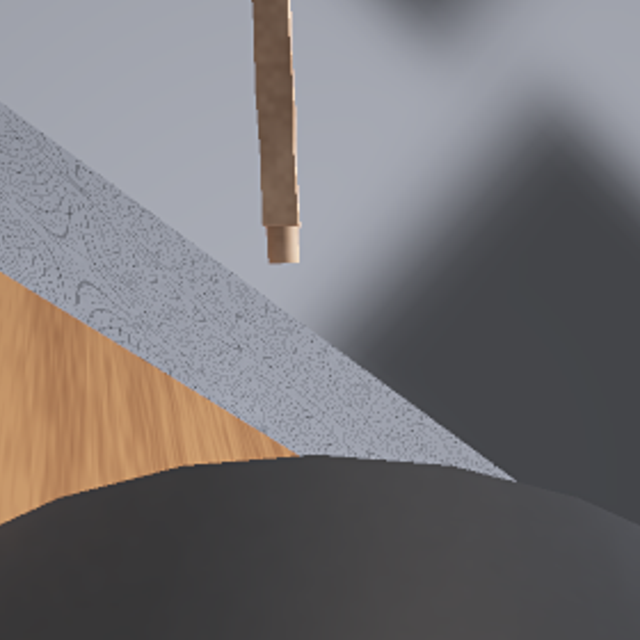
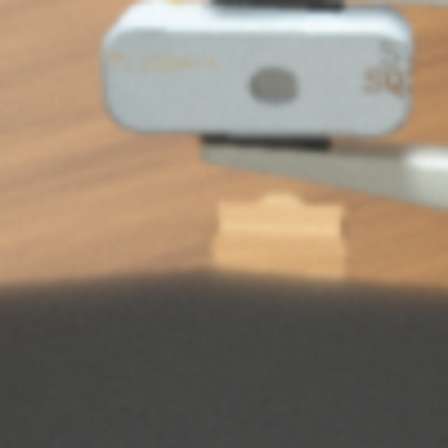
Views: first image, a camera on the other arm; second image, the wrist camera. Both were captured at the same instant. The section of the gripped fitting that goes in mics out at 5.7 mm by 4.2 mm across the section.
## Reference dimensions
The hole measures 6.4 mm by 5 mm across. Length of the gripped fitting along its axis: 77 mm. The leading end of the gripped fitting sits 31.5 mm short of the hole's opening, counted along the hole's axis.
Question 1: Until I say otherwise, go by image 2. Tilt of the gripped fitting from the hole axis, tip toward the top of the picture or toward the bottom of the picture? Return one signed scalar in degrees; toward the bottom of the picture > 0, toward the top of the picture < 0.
-0.8
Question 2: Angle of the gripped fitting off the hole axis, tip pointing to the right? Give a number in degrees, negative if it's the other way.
-3.8
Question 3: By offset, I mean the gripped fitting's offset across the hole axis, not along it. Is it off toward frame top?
No
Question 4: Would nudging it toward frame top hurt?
No
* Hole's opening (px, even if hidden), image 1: (343,482)
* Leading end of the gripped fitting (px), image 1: (284,263)
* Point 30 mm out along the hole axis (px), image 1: (339,274)
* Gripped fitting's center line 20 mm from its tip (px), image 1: (276,105)
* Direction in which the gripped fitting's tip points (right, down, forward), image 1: [0.02, 0.97, 0.26]
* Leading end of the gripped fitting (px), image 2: (280,211)
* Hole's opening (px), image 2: (274,86)
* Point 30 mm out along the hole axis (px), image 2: (252,142)
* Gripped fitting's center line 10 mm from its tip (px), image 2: (279,238)
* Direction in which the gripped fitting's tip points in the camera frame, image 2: [-0.03, -0.38, 0.93]
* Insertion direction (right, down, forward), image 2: [0.03, -0.36, 0.93]
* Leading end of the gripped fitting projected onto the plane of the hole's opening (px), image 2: (299,144)
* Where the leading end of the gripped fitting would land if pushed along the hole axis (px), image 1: (291,489)
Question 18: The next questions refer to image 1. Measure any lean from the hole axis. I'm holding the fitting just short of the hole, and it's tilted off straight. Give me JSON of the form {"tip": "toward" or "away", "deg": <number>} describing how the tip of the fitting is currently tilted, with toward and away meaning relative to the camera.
{"tip": "away", "deg": 3.8}
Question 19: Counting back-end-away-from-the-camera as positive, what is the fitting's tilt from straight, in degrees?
-3.8 degrees
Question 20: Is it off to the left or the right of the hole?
left
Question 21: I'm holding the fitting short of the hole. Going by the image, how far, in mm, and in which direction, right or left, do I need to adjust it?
8 mm, right
